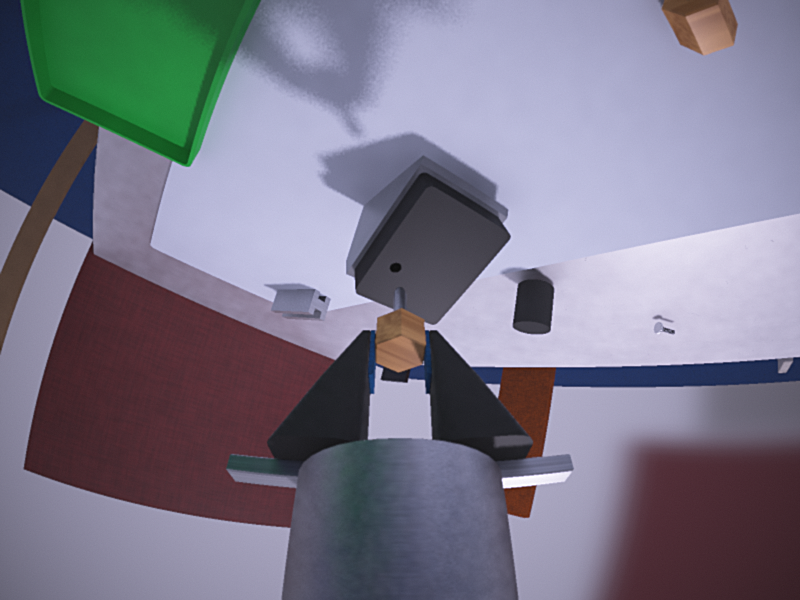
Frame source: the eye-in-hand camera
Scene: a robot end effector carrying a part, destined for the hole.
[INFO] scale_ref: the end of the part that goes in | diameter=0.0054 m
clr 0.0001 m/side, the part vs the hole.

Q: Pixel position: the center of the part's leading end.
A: [400, 290]

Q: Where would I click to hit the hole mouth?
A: [395, 267]

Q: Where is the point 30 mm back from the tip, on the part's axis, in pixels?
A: [400, 340]

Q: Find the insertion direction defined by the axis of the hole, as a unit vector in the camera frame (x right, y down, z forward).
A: [-0.12, -0.63, 0.77]

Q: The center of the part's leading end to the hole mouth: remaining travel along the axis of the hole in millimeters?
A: 17.7 mm

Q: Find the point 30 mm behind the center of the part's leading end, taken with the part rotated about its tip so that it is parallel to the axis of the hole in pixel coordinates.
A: [409, 339]

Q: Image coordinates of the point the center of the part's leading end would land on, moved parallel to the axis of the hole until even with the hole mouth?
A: [395, 266]

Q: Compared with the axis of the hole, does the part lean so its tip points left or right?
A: right

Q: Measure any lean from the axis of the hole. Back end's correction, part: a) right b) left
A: a
